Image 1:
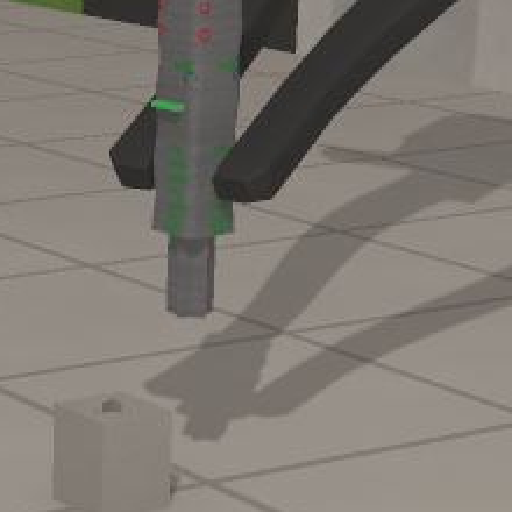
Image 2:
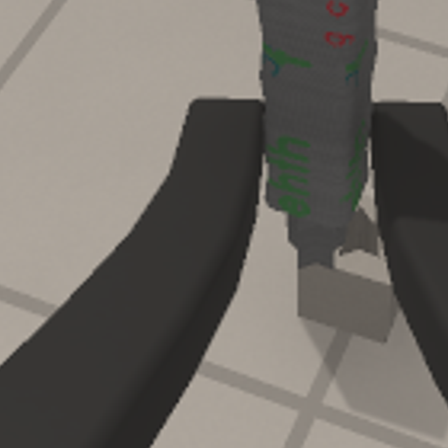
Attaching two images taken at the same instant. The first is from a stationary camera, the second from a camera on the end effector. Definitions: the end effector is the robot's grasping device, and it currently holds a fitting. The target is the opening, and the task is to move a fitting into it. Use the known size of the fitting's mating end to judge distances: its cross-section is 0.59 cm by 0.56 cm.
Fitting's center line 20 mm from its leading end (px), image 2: [318, 121]
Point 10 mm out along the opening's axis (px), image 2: [363, 179]
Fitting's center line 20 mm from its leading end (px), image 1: [195, 154]
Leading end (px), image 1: [189, 313]
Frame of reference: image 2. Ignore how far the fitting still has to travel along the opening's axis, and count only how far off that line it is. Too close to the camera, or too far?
Too close.
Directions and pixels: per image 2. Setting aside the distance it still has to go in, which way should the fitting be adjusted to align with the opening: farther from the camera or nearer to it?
Farther
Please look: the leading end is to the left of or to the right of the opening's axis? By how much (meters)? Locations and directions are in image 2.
0.0045 m left
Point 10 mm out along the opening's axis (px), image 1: [114, 329]
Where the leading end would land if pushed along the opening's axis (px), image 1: [186, 396]
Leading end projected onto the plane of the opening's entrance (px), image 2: [315, 306]
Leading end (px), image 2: [316, 249]
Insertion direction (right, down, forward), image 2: [-0.02, 0.61, 0.79]
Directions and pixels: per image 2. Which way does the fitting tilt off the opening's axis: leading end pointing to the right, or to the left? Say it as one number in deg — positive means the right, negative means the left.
0.0
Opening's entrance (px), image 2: [360, 233]
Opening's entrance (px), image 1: [112, 406]
